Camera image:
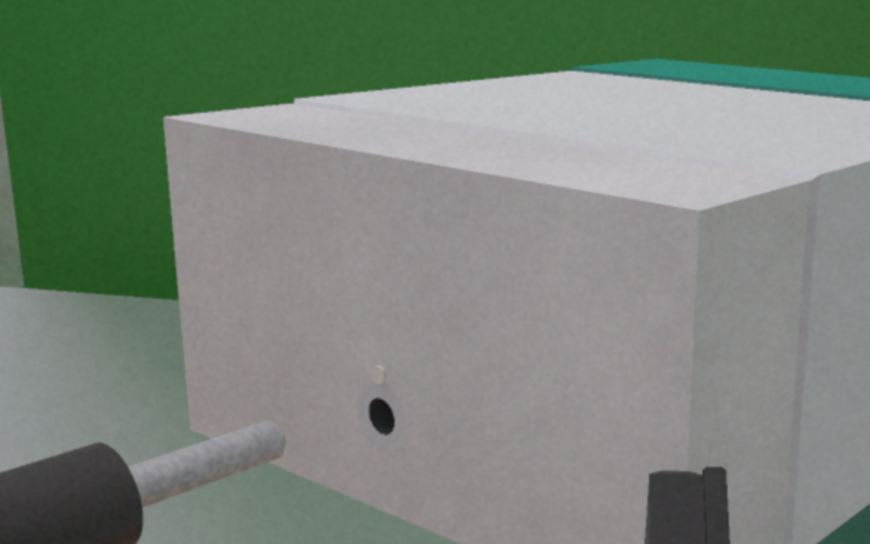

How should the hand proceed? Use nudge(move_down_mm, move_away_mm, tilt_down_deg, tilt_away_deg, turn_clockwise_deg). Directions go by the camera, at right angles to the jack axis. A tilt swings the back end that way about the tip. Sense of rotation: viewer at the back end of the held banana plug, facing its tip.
nudge(1.7, 1.0, 1, 0, 0)
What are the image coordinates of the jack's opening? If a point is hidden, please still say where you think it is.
(381, 416)
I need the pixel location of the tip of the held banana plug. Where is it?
(277, 437)
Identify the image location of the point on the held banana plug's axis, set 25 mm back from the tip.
(35, 522)
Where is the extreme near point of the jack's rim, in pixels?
(393, 412)
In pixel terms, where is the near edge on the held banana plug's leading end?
(284, 435)
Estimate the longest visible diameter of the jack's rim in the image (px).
39 px
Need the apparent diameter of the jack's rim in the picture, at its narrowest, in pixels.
24 px
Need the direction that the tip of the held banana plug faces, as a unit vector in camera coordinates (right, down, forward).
[0.61, -0.21, 0.76]
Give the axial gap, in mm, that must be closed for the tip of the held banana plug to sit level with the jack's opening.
14.1 mm
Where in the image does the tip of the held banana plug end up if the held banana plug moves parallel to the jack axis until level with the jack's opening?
(382, 399)
